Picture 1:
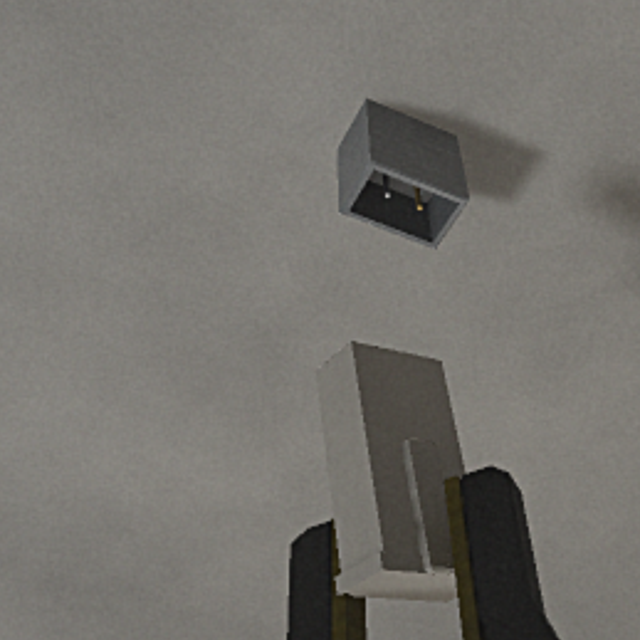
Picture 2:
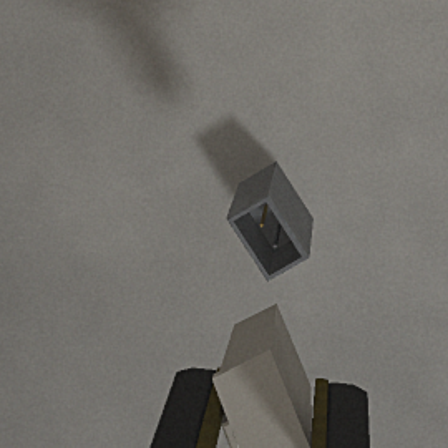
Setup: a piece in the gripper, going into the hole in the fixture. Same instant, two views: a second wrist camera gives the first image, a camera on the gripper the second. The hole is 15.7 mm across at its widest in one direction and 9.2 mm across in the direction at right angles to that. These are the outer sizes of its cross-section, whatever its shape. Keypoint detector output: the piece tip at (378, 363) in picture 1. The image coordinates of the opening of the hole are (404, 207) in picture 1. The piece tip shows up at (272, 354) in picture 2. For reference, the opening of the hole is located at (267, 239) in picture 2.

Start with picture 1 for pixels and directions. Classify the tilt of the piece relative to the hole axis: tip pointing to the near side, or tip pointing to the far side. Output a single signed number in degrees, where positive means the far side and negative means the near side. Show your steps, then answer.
Tip at (378, 363)
20 mm back along its center line: (403, 511)
If it were straight, that would be at (386, 485)
The difference has a component of 34.7 px to the far side
At about 5.45 px/mm, that's 34.7 / 5.45 = 6.4 mm
Its tail end leans asin(6.4 / 20) = 19° that way, so its tip points to the near side
Answer: -19
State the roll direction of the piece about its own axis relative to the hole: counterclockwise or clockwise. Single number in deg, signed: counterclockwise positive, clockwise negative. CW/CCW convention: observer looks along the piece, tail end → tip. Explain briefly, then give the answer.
Across its tip, its midline runs from (332, 354) to (422, 372)
Matched to the hole, that would run from (329, 357) to (426, 369)
So it's rolled about 7° clockwise
Answer: -7
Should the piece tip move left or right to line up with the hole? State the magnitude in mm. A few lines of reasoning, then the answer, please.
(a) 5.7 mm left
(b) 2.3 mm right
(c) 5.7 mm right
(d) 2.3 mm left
Tip at (378, 363), hole at (404, 207)
Gap along the axis ≈ 35.6 mm
Pushed straight in, it lands at (369, 207)
Its miss has a component of 34.8 px left
Scale that way ≈ 6.11 px/mm
Offset = 34.8 / 6.11 = 5.7 mm
Answer: c
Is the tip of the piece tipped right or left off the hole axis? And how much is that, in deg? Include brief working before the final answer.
Tip at (378, 363)
20 mm back along its center line: (403, 511)
If it were straight, that would be at (386, 485)
The difference has a component of 14.8 px right
At about 8.34 px/mm, that's 14.8 / 8.34 = 1.8 mm
Its tail end leans asin(1.8 / 20) = 5° that way, so its tip points left
Answer: 5° left
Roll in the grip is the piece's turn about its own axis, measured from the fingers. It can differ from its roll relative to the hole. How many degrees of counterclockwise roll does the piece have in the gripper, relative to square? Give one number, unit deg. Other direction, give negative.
30
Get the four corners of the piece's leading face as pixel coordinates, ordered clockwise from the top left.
(315, 368), (350, 339), (441, 358), (404, 386)
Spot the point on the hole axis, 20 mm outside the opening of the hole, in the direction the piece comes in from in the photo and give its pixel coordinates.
(412, 287)
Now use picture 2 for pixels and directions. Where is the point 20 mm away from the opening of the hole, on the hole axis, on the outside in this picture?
(256, 288)
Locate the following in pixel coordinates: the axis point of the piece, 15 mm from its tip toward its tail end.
(268, 385)
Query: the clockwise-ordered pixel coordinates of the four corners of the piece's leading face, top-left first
(234, 324), (276, 303), (310, 384), (267, 407)
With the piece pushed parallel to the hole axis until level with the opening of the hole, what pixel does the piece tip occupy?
(288, 251)
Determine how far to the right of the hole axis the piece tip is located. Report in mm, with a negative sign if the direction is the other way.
5.3
